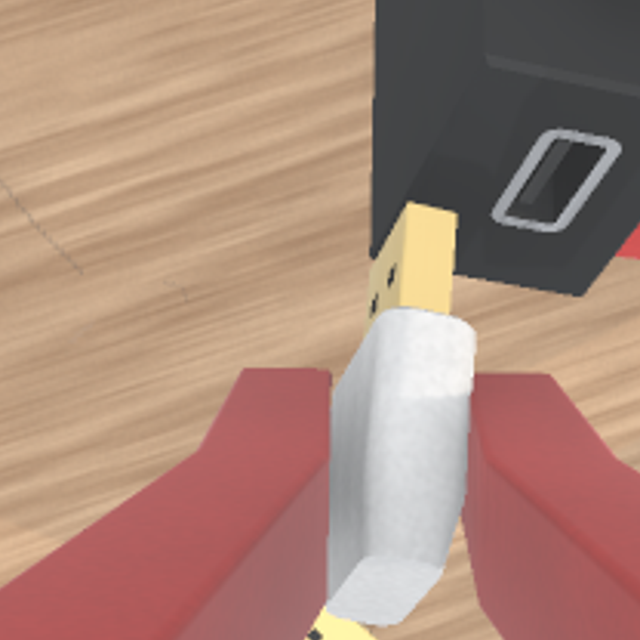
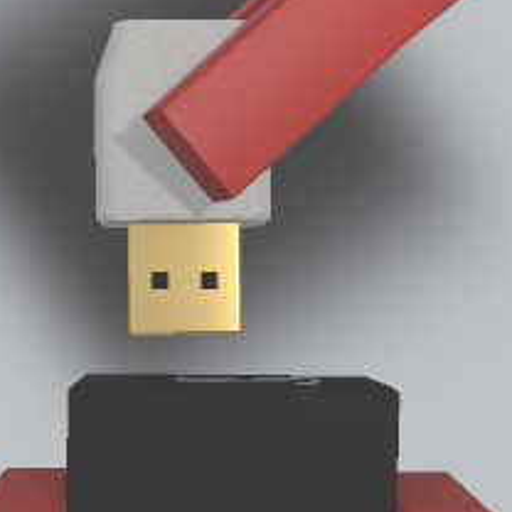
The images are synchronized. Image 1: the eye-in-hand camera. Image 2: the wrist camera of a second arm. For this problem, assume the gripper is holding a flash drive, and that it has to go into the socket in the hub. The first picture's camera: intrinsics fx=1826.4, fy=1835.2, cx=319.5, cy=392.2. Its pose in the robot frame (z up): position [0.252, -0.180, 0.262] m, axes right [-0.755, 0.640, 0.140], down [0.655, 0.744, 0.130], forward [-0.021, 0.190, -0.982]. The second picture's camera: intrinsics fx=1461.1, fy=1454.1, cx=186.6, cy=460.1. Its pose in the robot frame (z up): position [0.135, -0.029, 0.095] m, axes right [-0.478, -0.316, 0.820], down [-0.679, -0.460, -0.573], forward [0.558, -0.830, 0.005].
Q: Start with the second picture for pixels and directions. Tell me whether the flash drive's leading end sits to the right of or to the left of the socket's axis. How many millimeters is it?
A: 7 mm left
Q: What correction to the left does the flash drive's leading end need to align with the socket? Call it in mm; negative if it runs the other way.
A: -7
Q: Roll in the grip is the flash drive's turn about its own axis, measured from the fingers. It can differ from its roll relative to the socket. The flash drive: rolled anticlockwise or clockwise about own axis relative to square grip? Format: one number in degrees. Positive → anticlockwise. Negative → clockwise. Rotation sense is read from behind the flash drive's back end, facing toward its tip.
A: -14.5
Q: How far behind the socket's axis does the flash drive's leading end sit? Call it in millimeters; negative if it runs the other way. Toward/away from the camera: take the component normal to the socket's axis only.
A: +11
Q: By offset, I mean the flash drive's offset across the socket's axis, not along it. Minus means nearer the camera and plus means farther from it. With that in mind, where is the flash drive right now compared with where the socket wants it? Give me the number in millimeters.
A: +11 mm
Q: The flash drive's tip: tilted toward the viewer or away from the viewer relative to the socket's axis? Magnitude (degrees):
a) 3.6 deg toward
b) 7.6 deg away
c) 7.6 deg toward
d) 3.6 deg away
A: a
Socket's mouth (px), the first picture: (554, 182)
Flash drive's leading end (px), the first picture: (412, 241)
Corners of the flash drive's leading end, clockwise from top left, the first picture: (408, 199), (458, 211), (416, 280), (369, 269)
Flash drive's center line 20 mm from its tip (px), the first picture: (394, 444)
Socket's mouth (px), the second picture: (248, 380)
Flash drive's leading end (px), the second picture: (184, 334)
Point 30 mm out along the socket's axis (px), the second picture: (253, 79)
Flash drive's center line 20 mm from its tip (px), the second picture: (182, 149)
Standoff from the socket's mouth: 4 mm
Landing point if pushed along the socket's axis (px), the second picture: (184, 374)
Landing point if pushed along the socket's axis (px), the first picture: (412, 200)
